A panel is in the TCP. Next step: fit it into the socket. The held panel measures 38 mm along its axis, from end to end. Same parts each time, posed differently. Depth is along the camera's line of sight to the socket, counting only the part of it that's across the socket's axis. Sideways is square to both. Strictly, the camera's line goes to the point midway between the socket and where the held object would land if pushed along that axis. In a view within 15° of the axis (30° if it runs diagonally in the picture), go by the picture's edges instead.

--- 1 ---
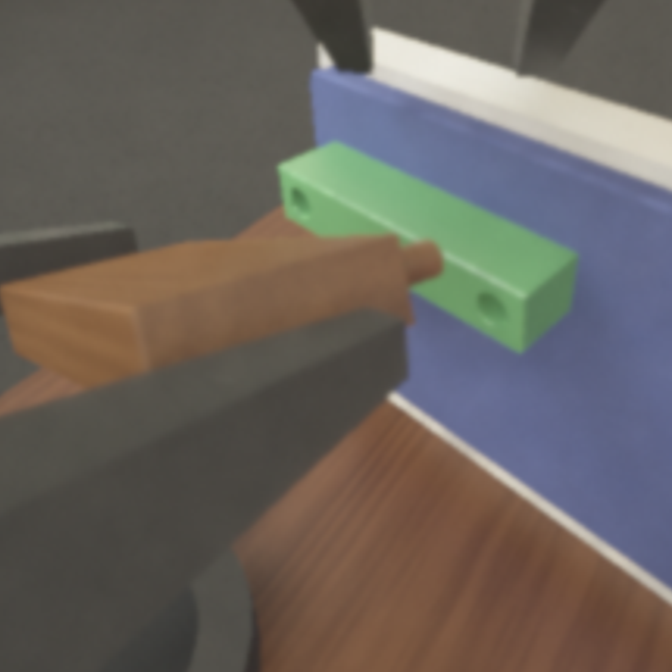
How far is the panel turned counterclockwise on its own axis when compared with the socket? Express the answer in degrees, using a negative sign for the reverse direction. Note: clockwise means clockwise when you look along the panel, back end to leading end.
27
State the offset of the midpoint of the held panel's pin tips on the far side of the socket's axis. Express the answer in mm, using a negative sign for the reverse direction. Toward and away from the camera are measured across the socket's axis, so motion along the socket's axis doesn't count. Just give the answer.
-6
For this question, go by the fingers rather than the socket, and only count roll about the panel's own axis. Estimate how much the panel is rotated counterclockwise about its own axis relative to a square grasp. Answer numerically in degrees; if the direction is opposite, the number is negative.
11
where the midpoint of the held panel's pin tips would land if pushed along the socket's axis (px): [394, 222]

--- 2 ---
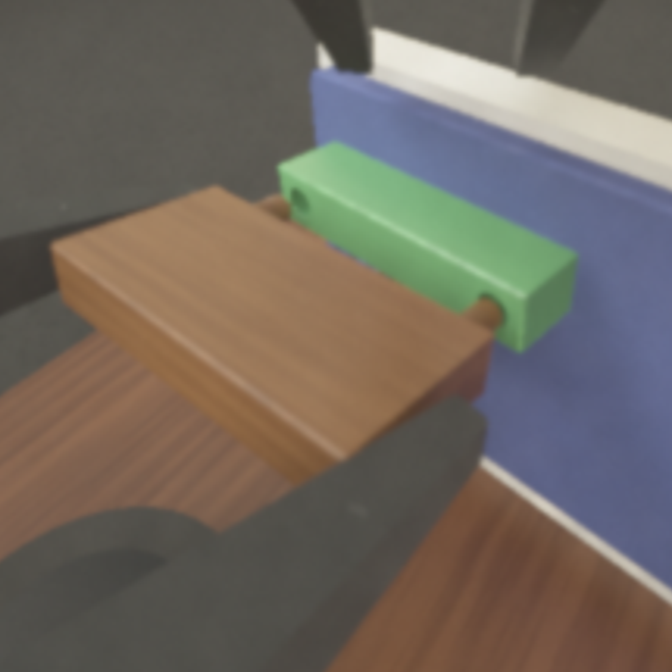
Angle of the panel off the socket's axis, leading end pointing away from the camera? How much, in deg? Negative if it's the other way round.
8
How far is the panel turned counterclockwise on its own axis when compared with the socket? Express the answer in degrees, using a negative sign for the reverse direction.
-1
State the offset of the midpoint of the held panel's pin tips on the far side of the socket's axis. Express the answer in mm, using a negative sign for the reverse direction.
0
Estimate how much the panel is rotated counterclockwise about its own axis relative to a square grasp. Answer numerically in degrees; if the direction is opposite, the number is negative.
1
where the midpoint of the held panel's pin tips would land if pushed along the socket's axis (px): [386, 249]

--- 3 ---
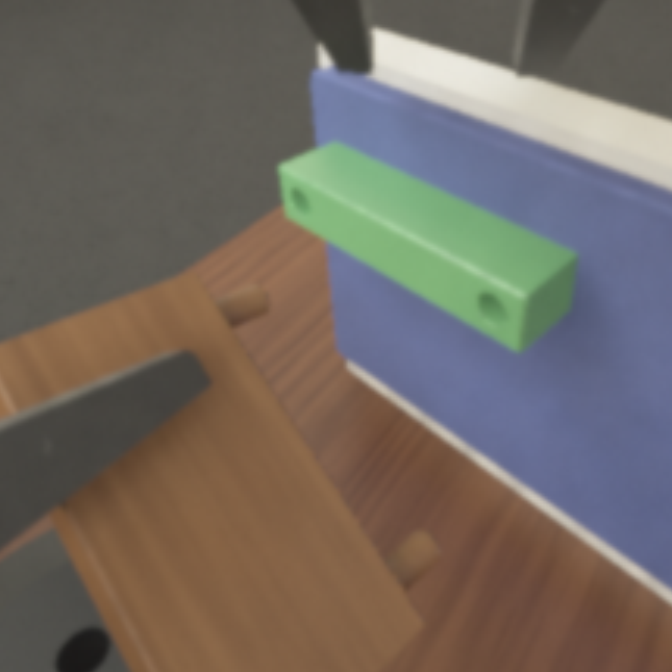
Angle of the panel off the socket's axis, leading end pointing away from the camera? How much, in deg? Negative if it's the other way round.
5
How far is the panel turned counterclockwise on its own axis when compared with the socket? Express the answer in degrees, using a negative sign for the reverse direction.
-29
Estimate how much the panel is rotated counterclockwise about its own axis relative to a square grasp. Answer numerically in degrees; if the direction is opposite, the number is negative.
26
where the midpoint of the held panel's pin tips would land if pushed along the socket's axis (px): [432, 344]

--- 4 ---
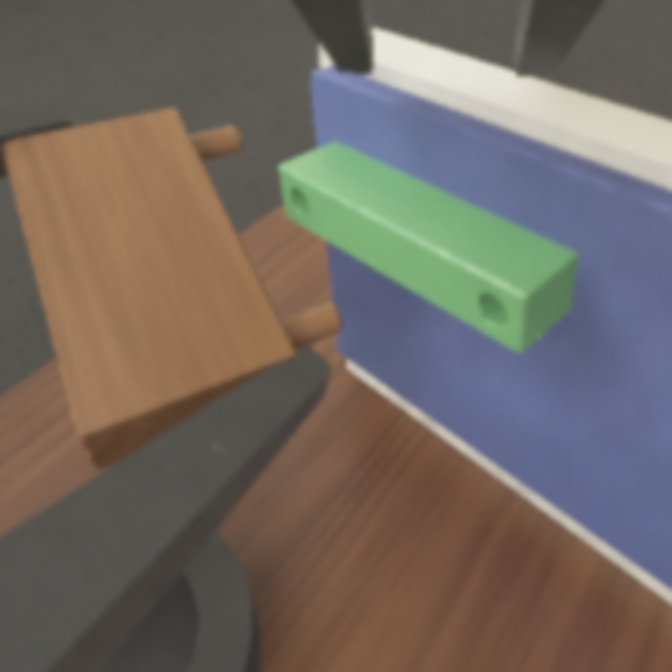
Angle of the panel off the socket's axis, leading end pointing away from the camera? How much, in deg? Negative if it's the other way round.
-13
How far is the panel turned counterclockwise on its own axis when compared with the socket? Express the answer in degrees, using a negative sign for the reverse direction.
-16
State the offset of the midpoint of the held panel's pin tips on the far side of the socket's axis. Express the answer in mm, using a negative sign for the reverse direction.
13
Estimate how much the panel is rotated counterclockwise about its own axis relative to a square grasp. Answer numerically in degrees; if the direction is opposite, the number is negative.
1
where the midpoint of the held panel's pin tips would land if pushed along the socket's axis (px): [314, 203]

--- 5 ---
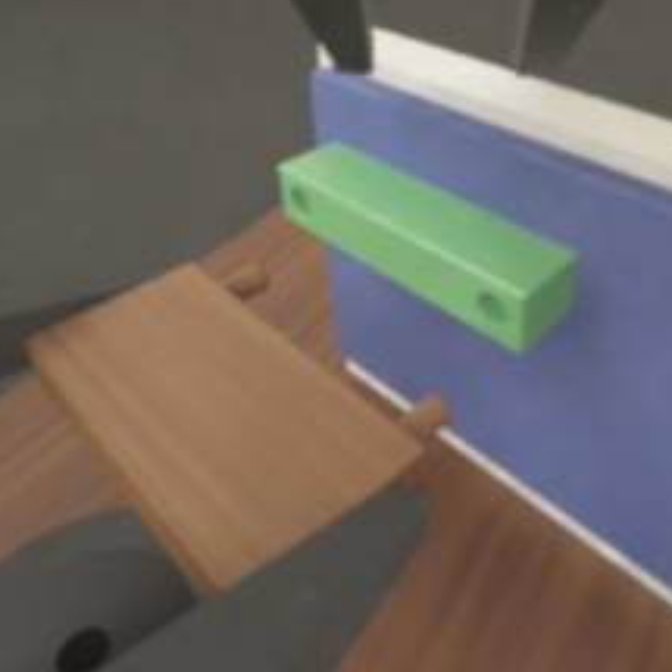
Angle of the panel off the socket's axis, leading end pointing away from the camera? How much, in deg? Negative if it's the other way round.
-1
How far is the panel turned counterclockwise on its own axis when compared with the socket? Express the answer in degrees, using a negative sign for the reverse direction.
0
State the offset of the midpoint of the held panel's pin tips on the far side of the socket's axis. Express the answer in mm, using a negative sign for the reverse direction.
7
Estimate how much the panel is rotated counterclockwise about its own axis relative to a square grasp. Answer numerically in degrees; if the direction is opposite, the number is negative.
0
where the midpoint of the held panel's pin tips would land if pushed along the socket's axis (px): [390, 301]

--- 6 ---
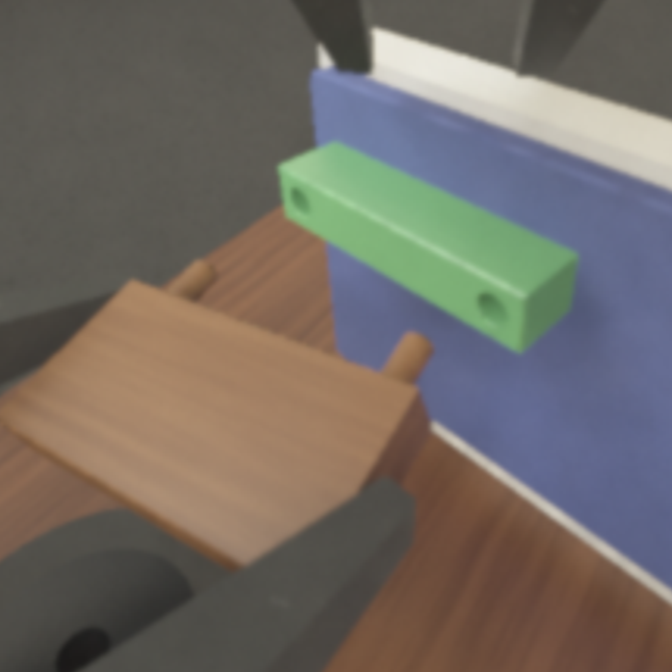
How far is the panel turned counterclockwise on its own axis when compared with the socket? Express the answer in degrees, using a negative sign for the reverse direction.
3
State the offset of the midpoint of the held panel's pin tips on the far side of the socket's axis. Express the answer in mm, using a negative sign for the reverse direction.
8
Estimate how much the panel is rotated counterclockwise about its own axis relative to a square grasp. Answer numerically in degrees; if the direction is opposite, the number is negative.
-2
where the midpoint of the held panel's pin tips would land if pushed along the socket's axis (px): [364, 265]

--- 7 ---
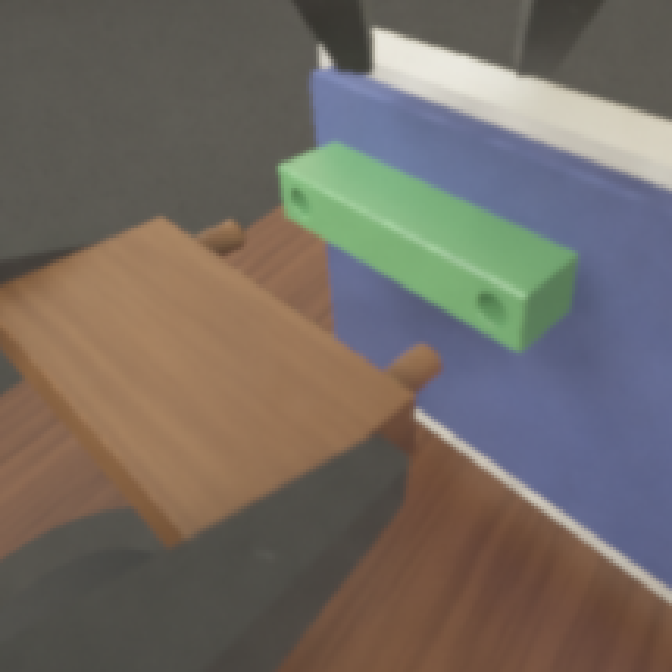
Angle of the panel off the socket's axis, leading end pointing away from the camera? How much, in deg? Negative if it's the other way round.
0
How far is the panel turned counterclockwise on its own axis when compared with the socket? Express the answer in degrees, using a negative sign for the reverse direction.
0
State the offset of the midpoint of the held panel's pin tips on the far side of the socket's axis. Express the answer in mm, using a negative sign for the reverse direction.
0
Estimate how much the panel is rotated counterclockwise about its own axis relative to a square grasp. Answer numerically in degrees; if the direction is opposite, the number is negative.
0
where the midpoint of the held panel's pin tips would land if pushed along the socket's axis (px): [385, 250]

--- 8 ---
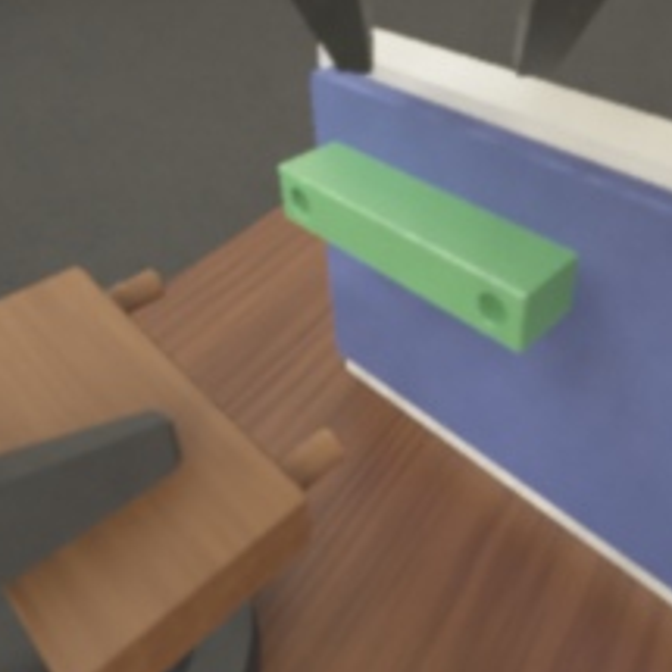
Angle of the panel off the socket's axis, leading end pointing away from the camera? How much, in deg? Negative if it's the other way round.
0
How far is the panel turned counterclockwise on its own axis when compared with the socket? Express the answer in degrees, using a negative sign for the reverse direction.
-4
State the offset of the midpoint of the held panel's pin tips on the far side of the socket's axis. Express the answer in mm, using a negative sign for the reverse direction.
8
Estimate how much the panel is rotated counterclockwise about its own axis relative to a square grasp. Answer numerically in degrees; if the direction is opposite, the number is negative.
-27
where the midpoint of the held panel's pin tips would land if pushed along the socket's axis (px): [368, 272]
